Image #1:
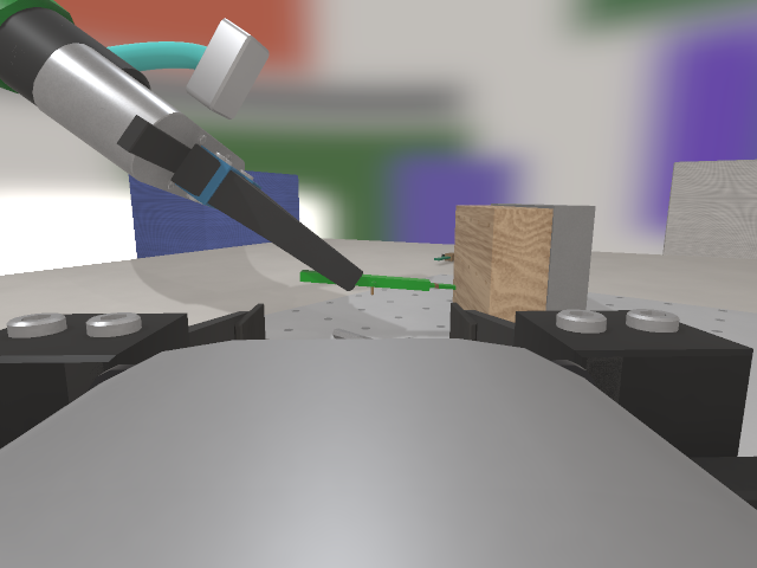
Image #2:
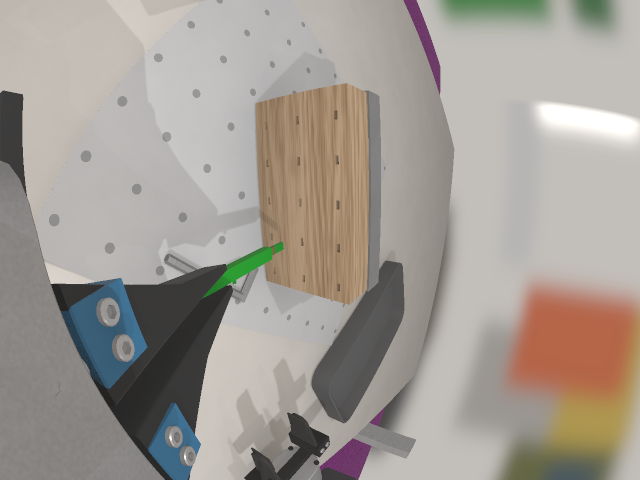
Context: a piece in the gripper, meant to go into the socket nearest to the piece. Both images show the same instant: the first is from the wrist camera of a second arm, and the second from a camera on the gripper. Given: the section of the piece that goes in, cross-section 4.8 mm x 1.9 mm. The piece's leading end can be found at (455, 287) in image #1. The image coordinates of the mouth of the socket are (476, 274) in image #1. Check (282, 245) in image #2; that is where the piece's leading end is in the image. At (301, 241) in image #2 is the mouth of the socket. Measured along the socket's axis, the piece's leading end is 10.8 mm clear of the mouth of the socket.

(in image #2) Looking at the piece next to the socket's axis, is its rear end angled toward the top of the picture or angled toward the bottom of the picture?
down
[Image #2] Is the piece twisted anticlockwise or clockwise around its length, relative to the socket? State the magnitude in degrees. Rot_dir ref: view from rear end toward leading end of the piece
Hard to tell from this view: somewhere between 13 degrees clockwise and 18 degrees anticlockwise. I'd look again from closer, or from another side.
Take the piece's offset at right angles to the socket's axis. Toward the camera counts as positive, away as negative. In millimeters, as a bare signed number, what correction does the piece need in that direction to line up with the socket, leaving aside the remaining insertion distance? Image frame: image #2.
6
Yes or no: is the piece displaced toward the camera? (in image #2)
No
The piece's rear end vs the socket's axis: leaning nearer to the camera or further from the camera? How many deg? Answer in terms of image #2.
3 degrees nearer
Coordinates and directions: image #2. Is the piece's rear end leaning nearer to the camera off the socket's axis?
yes
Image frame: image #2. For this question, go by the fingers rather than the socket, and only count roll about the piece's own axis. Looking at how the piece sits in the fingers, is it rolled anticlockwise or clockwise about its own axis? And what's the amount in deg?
Hard to tell from this view: somewhere between 22 degrees clockwise and 9 degrees anticlockwise. I'd look again from closer, or from another side.
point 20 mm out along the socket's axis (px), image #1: (437, 273)
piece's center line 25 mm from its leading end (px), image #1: (407, 283)
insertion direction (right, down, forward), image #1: [1.00, 0.01, -0.04]
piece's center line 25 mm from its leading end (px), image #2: (255, 259)
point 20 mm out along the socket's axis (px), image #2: (280, 250)
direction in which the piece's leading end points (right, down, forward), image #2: [0.50, -0.30, 0.81]
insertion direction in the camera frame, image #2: [0.56, -0.24, 0.79]
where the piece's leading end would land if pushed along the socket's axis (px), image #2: (293, 241)
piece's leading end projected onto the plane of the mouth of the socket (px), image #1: (476, 287)
